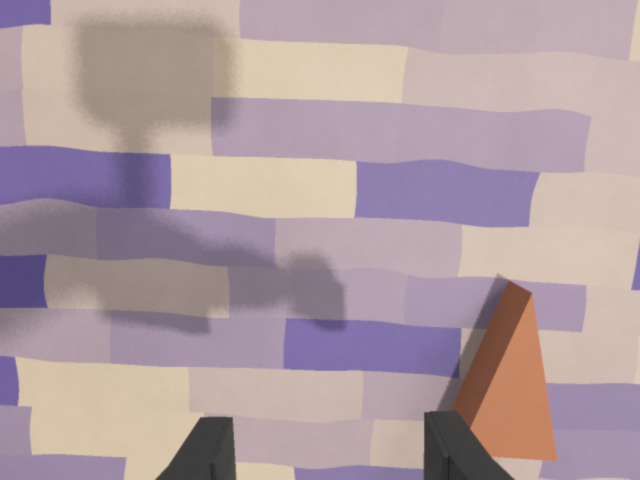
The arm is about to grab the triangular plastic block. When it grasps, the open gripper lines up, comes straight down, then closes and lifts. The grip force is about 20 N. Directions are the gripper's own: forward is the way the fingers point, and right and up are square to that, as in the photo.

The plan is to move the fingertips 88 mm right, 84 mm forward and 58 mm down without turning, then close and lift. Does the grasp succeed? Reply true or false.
true

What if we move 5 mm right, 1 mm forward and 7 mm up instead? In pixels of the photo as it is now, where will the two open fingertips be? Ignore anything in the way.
[250, 429] and [438, 424]
